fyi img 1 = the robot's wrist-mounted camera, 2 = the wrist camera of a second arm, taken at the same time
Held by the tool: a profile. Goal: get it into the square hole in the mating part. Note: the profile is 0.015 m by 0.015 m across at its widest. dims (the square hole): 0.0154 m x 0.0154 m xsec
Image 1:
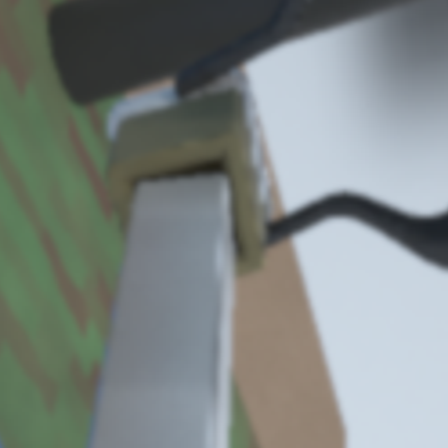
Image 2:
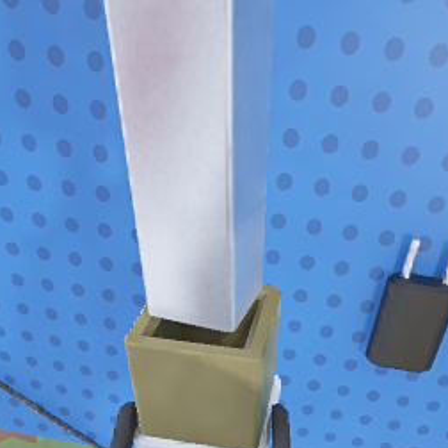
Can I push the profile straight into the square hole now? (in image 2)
Not yet. Roll the profile 9° counterclockwise, as seen from its rear end. Then push it straight in.
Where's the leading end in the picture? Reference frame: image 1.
[185, 227]
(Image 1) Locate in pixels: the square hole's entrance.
[187, 221]
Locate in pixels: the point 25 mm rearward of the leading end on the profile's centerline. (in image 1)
[178, 299]
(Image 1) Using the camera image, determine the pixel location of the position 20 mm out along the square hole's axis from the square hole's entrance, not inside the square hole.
[181, 275]
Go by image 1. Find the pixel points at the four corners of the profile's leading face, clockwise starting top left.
[134, 183], [227, 174], [233, 268], [147, 276]
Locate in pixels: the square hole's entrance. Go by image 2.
[207, 312]
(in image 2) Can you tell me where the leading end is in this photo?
[207, 299]
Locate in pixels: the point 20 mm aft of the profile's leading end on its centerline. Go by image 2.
[201, 171]
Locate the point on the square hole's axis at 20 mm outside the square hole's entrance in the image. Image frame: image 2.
[202, 189]
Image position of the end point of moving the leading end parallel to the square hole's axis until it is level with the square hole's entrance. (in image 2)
[207, 311]
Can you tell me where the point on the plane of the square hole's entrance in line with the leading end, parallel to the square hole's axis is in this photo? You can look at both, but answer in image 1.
[186, 221]
